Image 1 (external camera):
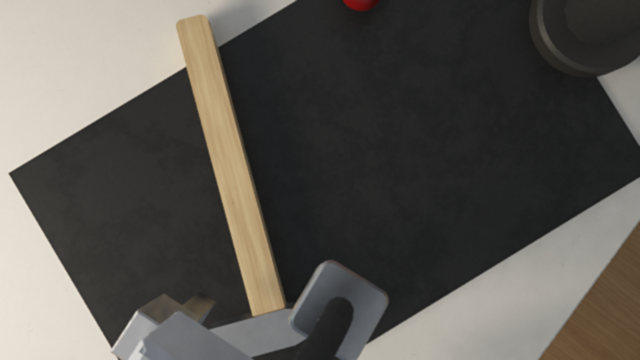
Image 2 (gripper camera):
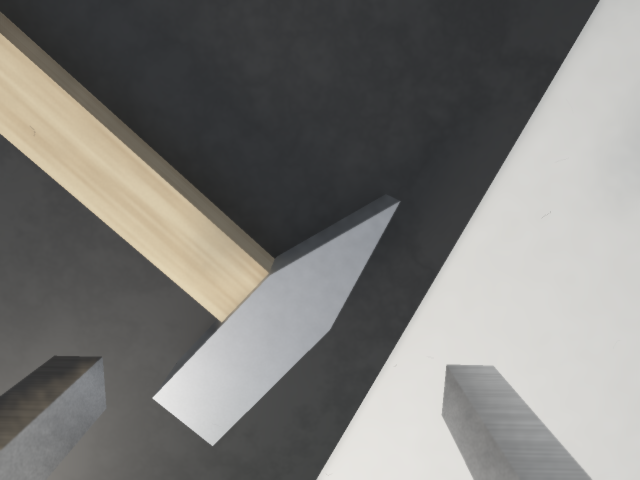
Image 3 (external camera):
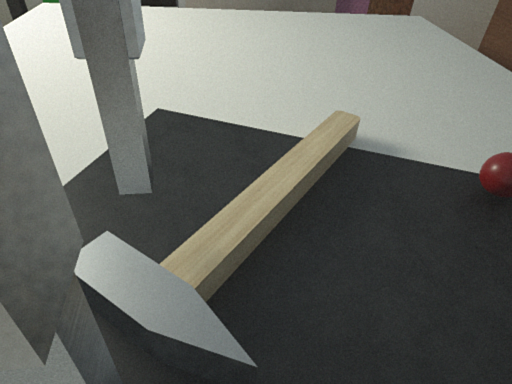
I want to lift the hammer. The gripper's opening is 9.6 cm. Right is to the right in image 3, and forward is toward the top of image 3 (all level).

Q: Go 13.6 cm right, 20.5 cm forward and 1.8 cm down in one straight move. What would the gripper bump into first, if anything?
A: Nothing
